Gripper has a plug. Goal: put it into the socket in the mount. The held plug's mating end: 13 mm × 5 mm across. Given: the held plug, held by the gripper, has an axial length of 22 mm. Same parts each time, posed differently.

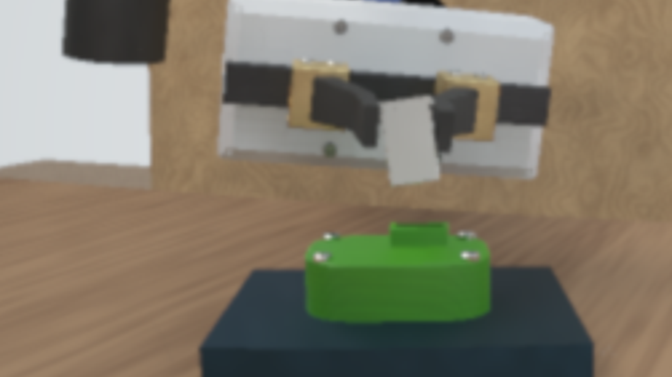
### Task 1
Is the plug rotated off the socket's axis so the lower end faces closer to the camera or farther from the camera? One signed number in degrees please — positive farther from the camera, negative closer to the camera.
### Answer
-7.7
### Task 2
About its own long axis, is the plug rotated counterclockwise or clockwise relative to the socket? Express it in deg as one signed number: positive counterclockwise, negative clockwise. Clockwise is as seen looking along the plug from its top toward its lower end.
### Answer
-1.8
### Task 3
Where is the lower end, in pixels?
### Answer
(415, 183)

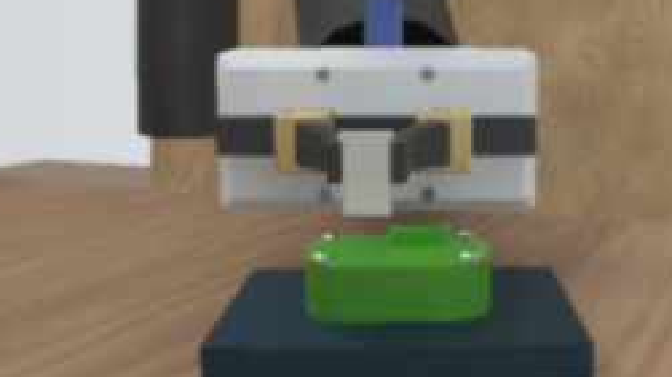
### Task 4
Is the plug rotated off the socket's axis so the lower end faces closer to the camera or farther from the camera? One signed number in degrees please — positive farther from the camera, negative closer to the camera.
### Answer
-2.0
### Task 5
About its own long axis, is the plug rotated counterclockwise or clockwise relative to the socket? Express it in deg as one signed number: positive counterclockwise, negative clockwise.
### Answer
0.0
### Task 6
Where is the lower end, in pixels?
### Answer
(367, 214)

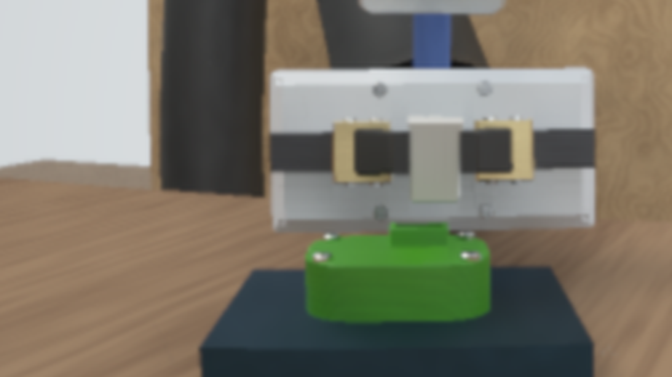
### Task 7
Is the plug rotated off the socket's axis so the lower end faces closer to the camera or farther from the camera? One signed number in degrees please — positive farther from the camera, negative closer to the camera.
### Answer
+11.7
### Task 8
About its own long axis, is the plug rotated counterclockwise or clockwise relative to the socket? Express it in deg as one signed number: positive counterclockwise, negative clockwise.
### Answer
0.0
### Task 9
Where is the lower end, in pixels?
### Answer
(434, 198)

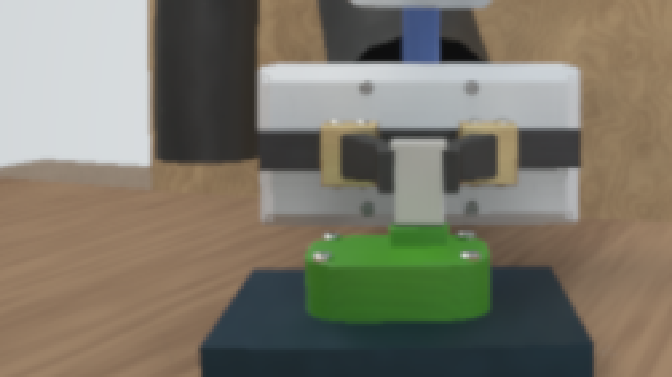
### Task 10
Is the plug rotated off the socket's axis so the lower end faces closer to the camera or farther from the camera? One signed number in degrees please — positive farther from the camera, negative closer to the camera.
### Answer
0.0
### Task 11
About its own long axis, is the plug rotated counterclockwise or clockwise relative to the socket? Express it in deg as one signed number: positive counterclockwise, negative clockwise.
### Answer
0.0
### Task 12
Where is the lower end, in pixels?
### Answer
(419, 222)

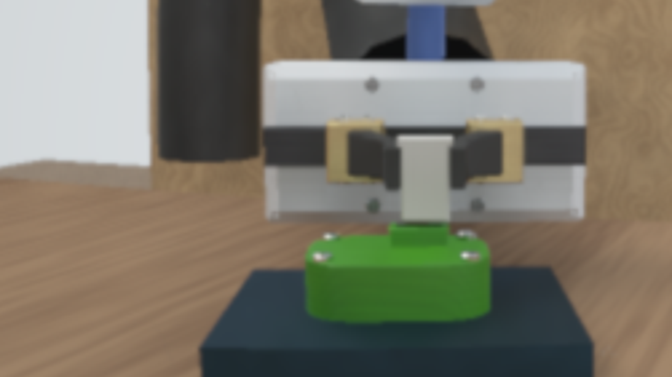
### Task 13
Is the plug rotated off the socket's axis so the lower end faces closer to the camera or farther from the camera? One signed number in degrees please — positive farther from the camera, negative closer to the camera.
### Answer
0.0
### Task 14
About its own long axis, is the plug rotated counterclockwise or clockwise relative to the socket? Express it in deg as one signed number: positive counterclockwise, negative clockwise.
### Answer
0.0
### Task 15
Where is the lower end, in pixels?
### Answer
(425, 219)
